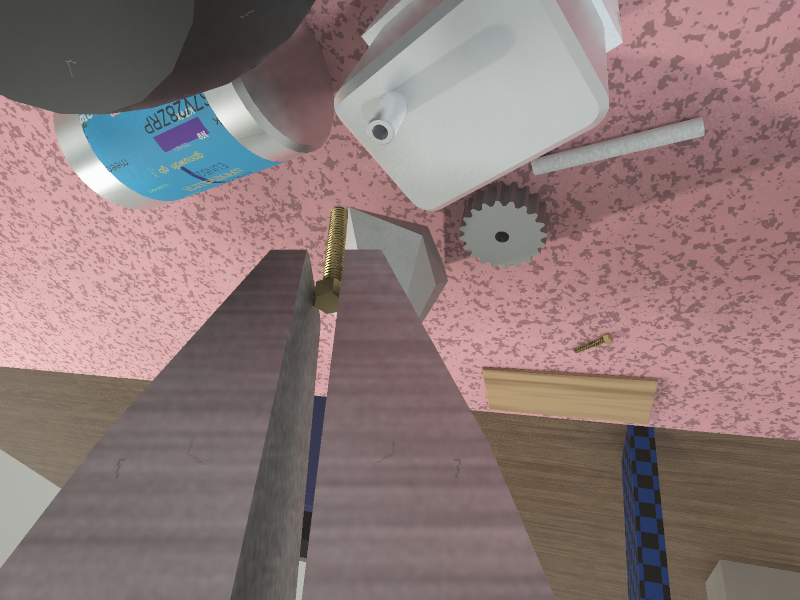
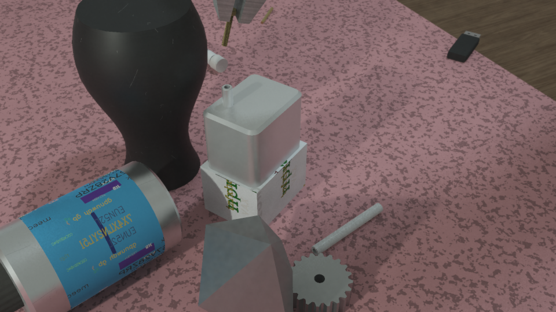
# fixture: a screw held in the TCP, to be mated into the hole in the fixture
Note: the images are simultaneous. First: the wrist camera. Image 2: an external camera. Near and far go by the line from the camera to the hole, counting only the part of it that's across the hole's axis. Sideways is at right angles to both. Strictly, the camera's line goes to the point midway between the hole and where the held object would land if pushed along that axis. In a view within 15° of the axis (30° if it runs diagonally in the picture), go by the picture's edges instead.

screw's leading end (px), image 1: (339, 211)
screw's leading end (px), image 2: (224, 45)
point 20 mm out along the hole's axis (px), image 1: (350, 189)
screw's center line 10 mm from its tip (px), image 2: (228, 27)
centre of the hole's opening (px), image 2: (226, 87)
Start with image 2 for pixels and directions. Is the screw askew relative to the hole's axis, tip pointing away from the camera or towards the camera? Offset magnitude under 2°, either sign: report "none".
none
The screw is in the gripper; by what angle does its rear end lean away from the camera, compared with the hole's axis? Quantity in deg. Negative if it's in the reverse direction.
1
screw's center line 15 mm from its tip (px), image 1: (332, 276)
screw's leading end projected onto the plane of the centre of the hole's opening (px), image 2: (227, 87)
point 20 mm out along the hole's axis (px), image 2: (224, 54)
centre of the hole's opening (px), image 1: (380, 132)
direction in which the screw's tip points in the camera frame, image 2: [-0.24, 0.76, 0.60]
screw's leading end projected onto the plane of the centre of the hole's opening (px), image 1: (379, 134)
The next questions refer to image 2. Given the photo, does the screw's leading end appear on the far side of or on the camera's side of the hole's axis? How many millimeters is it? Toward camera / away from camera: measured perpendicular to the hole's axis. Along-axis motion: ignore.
0.5 mm to the camera's side
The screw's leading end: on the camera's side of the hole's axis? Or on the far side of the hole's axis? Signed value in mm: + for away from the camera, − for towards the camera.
-0.5
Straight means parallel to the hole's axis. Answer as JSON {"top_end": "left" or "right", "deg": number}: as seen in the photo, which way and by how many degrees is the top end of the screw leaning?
{"top_end": "right", "deg": 14}
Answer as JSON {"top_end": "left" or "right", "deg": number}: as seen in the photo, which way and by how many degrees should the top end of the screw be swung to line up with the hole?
{"top_end": "left", "deg": 14}
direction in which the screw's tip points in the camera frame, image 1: [0.00, -0.76, 0.65]
